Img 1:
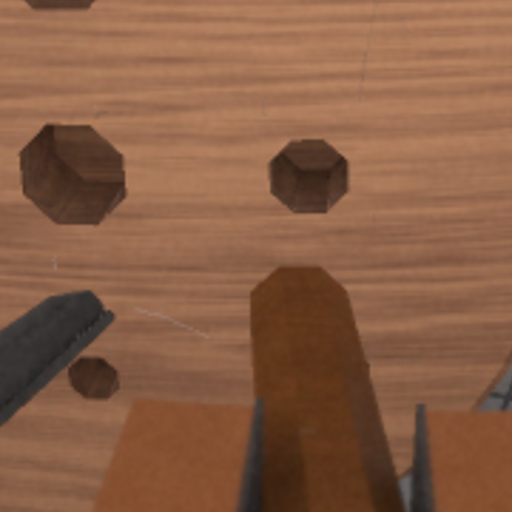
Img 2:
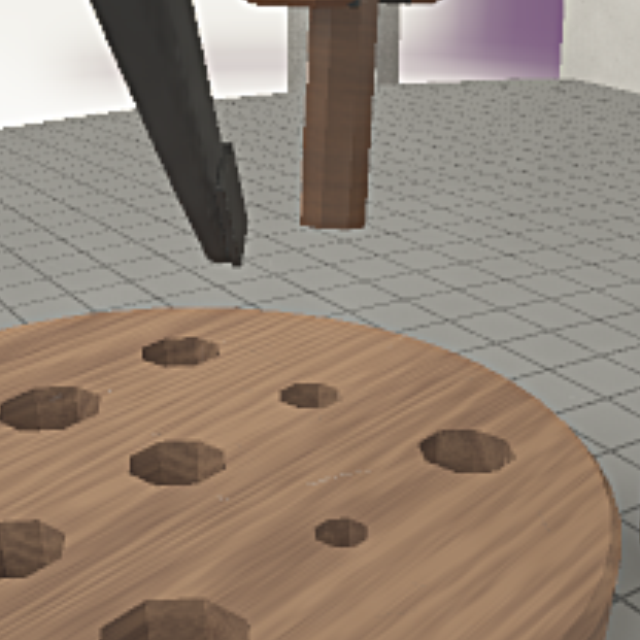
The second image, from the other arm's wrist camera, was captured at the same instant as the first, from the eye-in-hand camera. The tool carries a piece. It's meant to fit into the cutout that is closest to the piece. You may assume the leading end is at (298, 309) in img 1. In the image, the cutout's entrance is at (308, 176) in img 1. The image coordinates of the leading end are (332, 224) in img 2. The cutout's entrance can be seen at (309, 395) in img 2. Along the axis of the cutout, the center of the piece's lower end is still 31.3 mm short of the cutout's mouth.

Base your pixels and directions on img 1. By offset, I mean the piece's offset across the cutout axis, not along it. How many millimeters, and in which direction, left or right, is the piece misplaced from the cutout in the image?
0.7 mm, right
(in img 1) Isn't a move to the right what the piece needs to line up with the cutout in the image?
No
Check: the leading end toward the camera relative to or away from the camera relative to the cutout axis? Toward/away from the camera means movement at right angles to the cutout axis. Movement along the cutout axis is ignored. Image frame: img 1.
away
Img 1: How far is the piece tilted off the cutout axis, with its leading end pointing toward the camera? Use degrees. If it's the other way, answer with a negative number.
-3.3
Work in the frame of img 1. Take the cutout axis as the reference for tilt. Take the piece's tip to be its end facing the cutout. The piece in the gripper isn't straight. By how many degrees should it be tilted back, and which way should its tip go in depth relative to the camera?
3.3°, tip toward the camera
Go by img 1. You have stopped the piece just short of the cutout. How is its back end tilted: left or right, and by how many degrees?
Right, 5.9°
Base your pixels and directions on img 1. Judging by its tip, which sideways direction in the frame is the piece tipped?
Left
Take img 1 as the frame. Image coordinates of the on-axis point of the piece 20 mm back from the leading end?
(311, 394)
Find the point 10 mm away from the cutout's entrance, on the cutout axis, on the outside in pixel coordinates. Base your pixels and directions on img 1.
(305, 203)
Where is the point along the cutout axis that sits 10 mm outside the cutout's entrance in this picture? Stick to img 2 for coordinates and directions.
(310, 341)
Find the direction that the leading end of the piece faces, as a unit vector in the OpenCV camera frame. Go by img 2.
[-0.05, 0.89, 0.44]
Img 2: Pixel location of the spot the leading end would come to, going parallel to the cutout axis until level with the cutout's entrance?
(329, 401)
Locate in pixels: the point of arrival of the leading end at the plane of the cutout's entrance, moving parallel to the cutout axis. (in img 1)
(310, 206)
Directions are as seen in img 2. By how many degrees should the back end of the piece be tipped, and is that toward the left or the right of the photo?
2.1°, toward the left.
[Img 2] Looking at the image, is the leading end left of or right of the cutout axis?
right
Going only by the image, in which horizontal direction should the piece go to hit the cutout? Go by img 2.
Leftward
